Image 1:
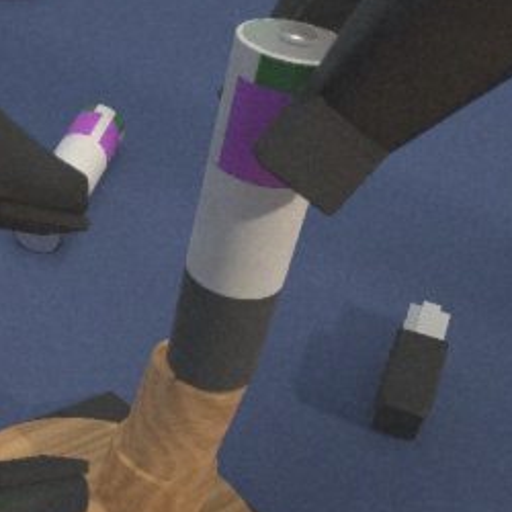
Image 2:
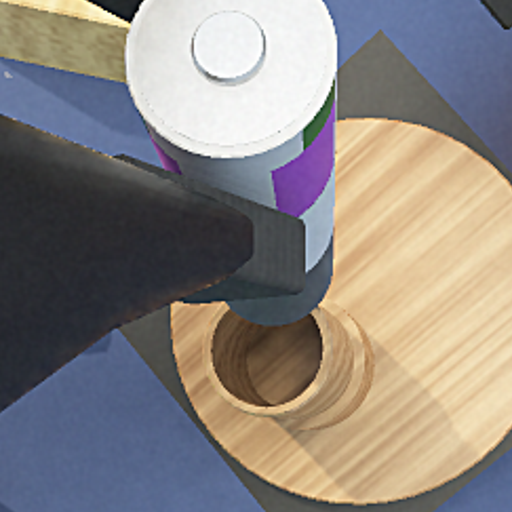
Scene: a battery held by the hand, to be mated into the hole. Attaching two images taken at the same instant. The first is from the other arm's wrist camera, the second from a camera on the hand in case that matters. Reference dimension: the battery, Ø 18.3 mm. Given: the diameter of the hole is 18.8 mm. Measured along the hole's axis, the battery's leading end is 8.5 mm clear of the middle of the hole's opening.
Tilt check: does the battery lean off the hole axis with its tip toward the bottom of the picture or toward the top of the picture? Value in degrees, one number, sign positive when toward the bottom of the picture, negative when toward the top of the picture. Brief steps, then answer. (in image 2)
Tip at (273, 267)
50 mm back along its center line: (245, 128)
If it were straight, that would be at (164, 184)
The difference has a component of 53.6 px toward the top of the picture
At about 9.88 px/mm, that's 53.6 / 9.88 = 5.4 mm
Its back end leans asin(5.4 / 50) = 6° that way, so its tip points toward the bottom of the picture
So: 6
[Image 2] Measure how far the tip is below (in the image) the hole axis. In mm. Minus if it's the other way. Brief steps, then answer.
Tip at (273, 267), hole at (266, 349)
Gap along the axis ≈ 8.5 mm
Pushed straight in, it lands at (285, 276)
Its miss has a component of 72.2 px toward the top of the picture
Scale that way ≈ 6.16 px/mm
Offset = 72.2 / 6.16 = 11.7 mm
So: -11.7
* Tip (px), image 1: (210, 362)
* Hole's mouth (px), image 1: (200, 366)
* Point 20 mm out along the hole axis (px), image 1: (232, 288)
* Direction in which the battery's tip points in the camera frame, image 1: [-0.12, 0.75, 0.65]
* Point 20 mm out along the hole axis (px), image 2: (234, 337)
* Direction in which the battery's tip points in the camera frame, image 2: [0.06, 0.11, 0.99]
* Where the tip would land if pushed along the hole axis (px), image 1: (196, 395)
